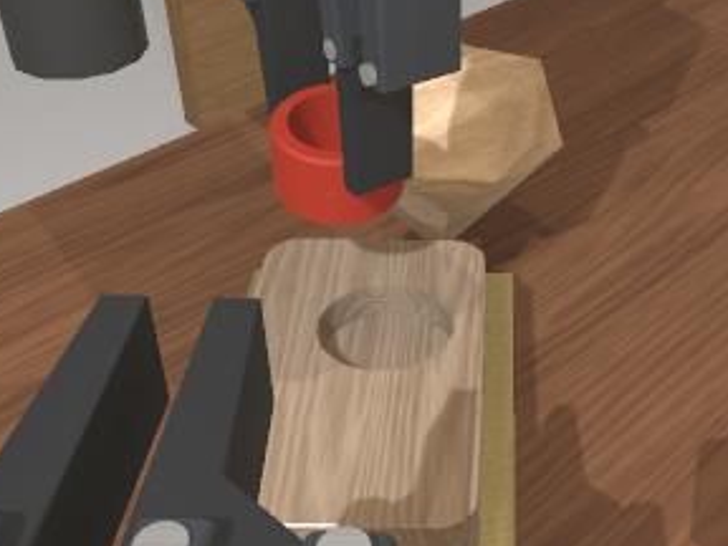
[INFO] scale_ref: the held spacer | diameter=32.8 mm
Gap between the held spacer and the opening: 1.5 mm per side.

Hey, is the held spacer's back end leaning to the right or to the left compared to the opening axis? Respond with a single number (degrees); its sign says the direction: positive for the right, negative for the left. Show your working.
Bottom at (339,181)
10 mm back along its center line: (338,150)
If it were straight, that would be at (337,147)
The difference has a component of 1.5 px to the right
At about 4.04 px/mm, that's 1.5 / 4.04 = 0.4 mm
Its back end leans asin(0.4 / 10) = 2° that way, so its bottom points to the left
=> 2

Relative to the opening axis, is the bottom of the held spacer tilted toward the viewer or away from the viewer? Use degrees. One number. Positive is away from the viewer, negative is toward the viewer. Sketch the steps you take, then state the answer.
Bottom at (339,181)
10 mm back along its center line: (338,150)
If it were straight, that would be at (337,147)
The difference has a component of 3.1 px toward the viewer
At about 1.96 px/mm, that's 3.1 / 1.96 = 1.6 mm
Its back end leans asin(1.6 / 10) = 9° that way, so its bottom points away from the viewer
=> 9

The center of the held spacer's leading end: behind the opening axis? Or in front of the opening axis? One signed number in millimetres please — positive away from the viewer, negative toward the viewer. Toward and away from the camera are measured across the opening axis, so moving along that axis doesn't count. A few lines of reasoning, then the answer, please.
Bottom at (339,181), opening at (385,325)
Gap along the axis ≈ 32.8 mm
Pushed straight in, it lands at (348,284)
Its miss has a component of 43.8 px away from the viewer
Scale that way ≈ 2.27 px/mm
Offset = 43.8 / 2.27 = 19.3 mm
=> 19.3

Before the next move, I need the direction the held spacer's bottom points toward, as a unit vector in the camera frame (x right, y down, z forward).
[-0.07, 0.71, 0.70]

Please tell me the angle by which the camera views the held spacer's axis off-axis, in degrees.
50°
